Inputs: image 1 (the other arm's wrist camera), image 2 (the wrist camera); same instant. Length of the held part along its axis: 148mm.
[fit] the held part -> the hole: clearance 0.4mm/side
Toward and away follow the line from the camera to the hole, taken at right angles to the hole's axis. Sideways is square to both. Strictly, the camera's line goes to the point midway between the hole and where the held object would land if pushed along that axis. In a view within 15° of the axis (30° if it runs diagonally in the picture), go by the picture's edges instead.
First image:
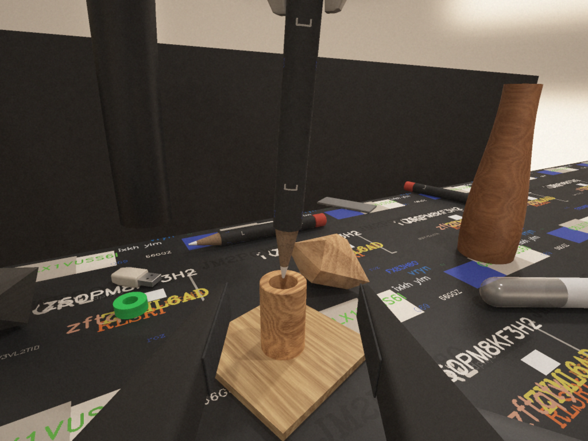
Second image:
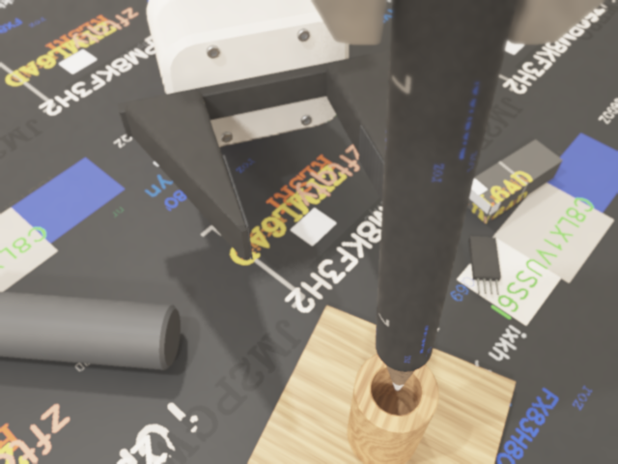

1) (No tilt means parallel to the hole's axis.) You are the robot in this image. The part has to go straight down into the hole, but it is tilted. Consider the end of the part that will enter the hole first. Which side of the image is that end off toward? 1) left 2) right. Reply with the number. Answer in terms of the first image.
1
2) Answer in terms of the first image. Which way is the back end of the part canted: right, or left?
It's canted right.
